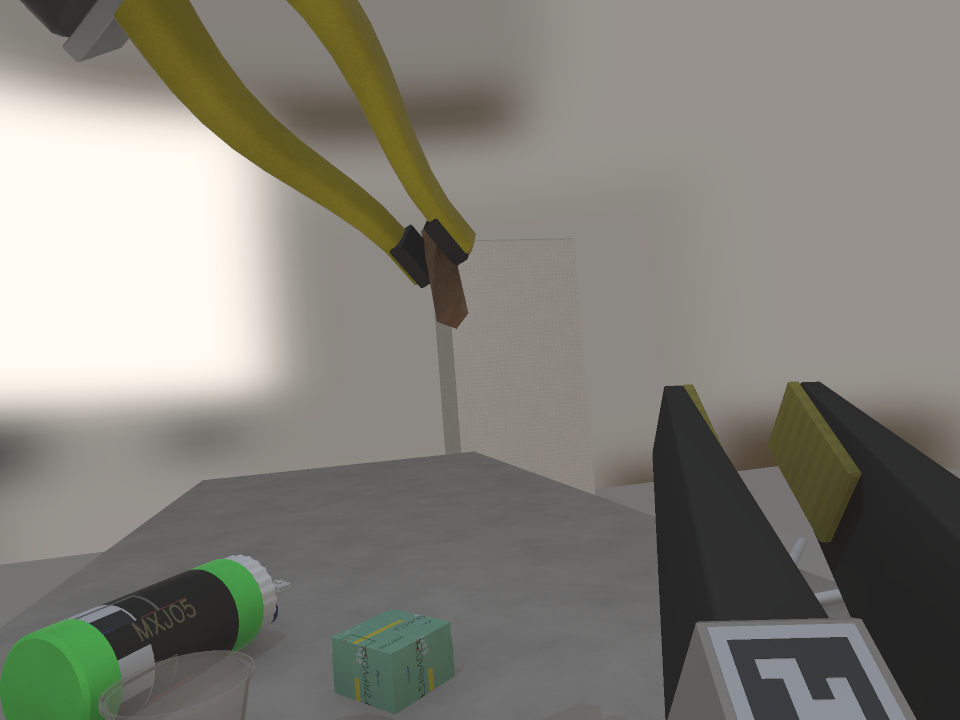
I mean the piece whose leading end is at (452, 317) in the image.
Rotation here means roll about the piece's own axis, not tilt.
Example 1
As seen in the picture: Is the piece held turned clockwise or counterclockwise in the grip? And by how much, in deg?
Counterclockwise, 19°
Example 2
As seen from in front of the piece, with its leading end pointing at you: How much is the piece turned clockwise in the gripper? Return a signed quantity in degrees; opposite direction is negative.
-19
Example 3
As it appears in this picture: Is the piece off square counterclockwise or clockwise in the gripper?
Counterclockwise
